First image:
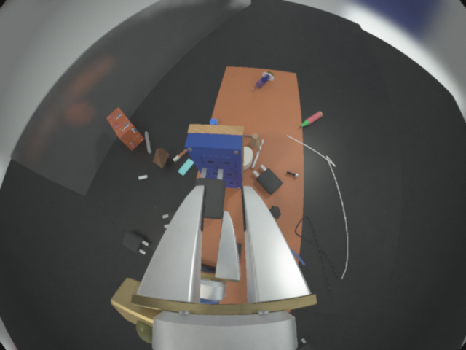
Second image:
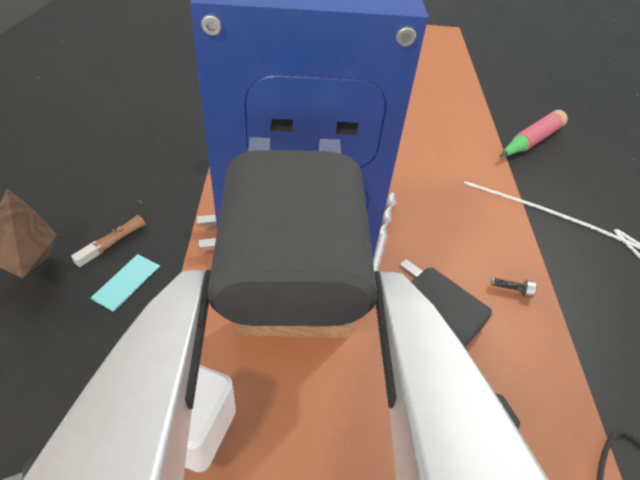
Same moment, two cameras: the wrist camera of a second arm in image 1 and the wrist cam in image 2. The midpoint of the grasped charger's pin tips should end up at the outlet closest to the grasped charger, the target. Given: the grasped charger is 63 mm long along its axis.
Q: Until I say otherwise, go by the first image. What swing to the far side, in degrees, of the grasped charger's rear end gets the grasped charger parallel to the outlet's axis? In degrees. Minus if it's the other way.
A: 1

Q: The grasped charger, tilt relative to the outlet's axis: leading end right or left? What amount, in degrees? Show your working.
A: Leading end at (212, 169)
50 mm back along its center line: (207, 206)
If it were straight, that would be at (207, 206)
The difference has a component of 0.2 px right
At about 0.82 px/mm, that's 0.2 / 0.82 = 0.2 mm
Its rear end leans asin(0.2 / 50) = 0° that way
Answer: 0 degrees
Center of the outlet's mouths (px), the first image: (218, 162)
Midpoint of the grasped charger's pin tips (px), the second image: (294, 142)
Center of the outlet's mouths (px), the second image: (314, 126)
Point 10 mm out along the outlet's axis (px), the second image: (314, 145)
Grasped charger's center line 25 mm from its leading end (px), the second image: (294, 195)
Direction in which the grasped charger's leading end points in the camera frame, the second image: [-0.03, -0.73, 0.69]
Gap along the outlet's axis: 10.7 mm
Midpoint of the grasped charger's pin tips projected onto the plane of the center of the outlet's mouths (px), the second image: (295, 123)
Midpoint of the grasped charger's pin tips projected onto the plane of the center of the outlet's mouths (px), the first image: (214, 161)
